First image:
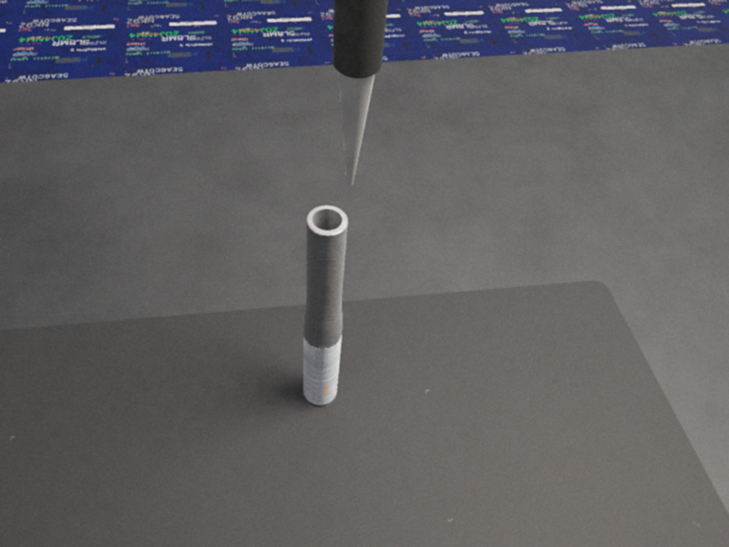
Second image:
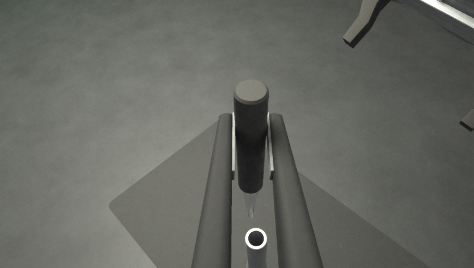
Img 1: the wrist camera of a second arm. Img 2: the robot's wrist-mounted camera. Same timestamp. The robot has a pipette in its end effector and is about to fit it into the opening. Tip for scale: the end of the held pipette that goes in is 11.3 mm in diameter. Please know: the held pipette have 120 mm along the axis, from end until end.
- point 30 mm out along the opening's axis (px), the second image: [255, 221]
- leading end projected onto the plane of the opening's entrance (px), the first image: [346, 222]
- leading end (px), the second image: [250, 217]
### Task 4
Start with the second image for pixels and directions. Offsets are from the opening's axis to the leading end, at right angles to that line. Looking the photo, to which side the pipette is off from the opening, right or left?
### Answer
Left
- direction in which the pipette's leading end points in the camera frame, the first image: [-0.07, 0.61, 0.79]
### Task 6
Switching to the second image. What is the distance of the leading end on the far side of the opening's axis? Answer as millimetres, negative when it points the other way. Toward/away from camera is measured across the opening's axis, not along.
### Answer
6.8
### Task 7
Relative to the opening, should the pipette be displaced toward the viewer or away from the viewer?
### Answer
Toward the viewer
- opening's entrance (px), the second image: [256, 238]
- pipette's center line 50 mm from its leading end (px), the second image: [250, 180]
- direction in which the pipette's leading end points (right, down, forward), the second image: [0.03, 0.63, 0.78]
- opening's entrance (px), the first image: [327, 219]
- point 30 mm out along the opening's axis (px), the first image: [329, 158]
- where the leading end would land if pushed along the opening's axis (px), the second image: [251, 229]
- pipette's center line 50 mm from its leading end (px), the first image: [357, 56]
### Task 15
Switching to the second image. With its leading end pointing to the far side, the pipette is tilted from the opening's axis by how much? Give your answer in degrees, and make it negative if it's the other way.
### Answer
0
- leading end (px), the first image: [349, 183]
